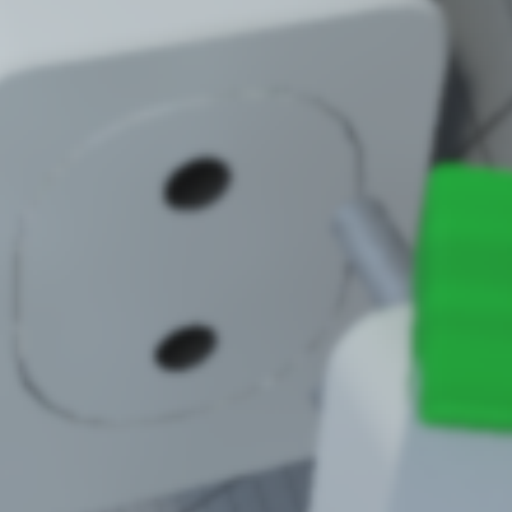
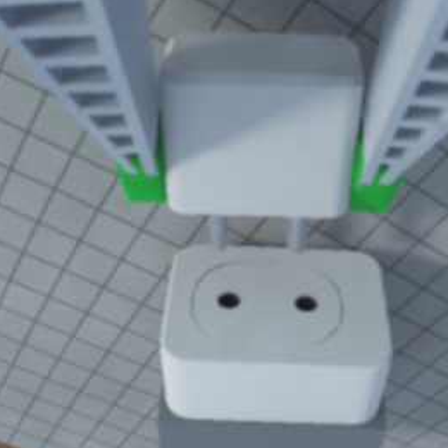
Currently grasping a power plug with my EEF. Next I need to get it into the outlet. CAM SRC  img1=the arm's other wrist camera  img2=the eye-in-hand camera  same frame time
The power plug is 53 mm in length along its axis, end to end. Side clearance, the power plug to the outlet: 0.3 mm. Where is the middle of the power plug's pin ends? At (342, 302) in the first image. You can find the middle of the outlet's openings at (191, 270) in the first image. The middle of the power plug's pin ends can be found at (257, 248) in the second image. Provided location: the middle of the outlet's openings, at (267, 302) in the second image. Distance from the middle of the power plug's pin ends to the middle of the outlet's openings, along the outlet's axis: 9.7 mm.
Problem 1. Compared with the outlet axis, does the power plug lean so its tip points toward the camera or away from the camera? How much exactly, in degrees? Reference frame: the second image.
1.9 deg away
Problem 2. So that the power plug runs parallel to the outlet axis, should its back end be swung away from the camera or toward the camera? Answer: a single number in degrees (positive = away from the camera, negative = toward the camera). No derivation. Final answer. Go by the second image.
+1.9
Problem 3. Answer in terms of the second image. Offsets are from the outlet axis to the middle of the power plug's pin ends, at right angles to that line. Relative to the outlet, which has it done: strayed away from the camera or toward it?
away
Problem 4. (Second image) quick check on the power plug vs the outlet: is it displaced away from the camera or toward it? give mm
away from the camera, 8.8 mm
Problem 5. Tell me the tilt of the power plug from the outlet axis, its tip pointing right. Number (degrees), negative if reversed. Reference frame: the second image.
+1.1
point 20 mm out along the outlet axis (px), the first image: (288, 447)
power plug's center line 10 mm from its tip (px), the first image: (394, 390)
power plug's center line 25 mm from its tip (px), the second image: (259, 165)
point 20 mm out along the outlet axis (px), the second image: (271, 239)
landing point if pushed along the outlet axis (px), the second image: (256, 277)
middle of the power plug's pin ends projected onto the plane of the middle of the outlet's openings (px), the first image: (294, 222)
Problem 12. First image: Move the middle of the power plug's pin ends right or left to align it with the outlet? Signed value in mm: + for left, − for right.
+9.3
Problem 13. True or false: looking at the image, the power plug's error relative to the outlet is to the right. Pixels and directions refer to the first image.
True
